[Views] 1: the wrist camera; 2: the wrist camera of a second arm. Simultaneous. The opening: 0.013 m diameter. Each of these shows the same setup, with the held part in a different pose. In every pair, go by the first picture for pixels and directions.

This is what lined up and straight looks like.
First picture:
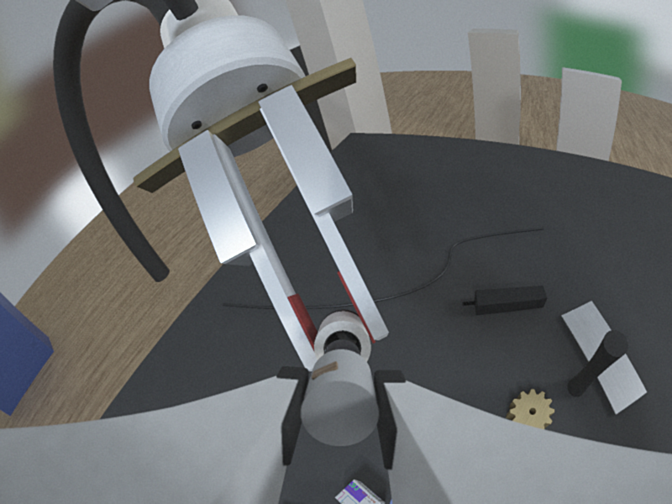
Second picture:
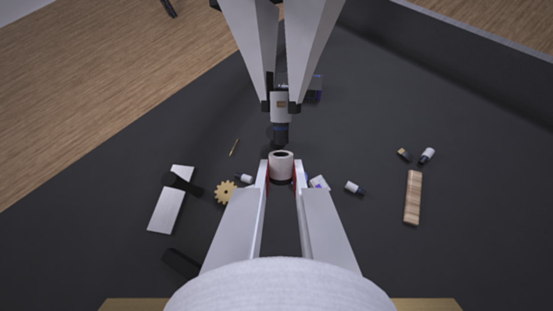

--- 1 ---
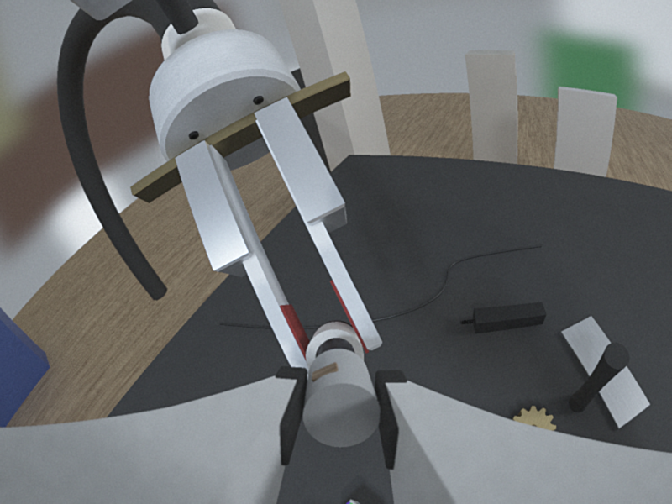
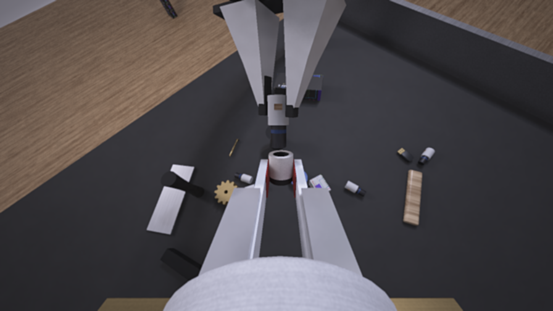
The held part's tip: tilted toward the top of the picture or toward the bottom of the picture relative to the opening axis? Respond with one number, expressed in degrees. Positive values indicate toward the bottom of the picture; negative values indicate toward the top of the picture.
-6
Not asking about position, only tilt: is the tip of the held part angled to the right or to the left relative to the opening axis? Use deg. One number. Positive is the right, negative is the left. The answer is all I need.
-3
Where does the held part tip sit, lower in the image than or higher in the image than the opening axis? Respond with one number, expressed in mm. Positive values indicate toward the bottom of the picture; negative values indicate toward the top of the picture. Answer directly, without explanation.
-2.9
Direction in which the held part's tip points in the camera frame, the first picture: [-0.03, -0.03, 1.00]
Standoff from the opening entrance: 6.9 mm

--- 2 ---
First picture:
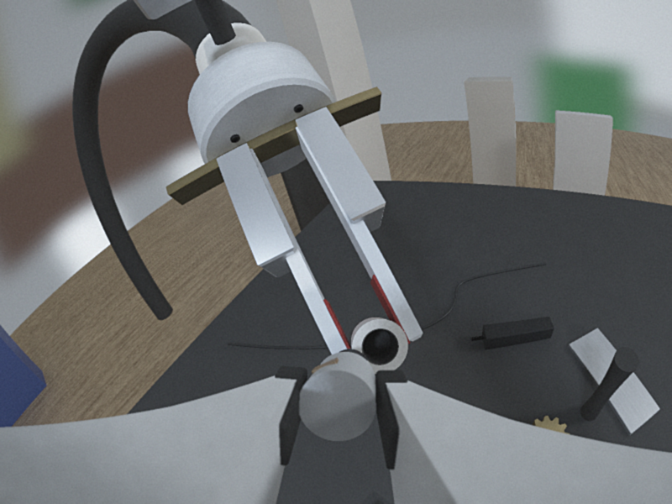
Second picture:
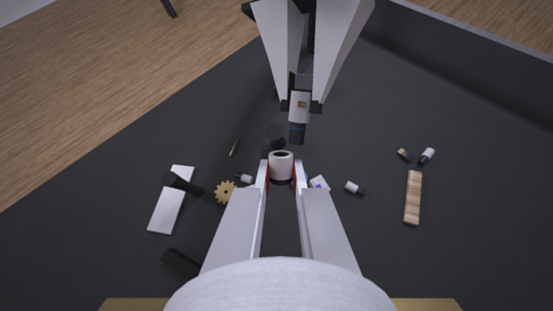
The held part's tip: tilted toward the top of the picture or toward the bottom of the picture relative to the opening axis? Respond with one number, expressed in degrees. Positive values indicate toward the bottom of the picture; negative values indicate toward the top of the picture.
-2
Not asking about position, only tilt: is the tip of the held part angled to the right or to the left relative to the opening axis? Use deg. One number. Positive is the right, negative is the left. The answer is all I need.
+5
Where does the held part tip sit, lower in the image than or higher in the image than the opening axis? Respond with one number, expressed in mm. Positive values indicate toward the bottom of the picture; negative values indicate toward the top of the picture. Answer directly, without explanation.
+5.3
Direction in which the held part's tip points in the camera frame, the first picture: [0.11, 0.14, 0.98]
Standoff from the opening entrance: 9.9 mm

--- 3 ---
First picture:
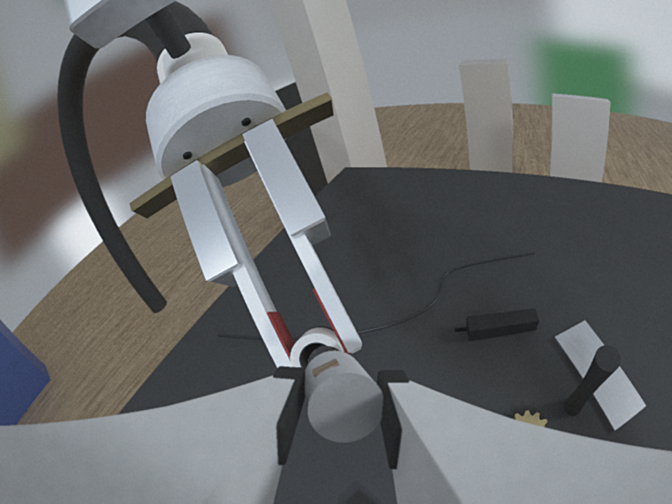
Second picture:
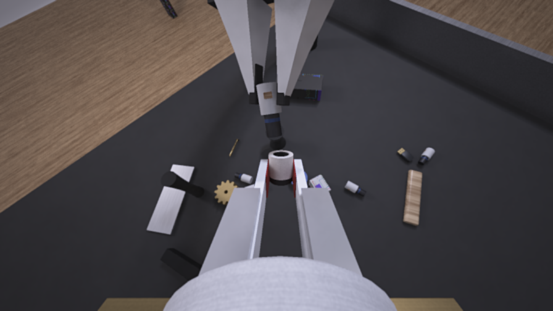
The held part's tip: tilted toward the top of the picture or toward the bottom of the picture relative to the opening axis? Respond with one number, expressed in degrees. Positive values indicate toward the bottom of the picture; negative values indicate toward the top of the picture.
-1
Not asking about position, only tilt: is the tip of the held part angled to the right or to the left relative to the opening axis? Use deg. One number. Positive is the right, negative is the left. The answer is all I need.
-9
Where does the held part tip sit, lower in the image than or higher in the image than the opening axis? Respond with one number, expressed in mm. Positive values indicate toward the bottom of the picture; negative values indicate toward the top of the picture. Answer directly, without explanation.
-2.3
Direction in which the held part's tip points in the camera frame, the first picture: [-0.14, 0.10, 0.99]
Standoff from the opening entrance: 15.7 mm
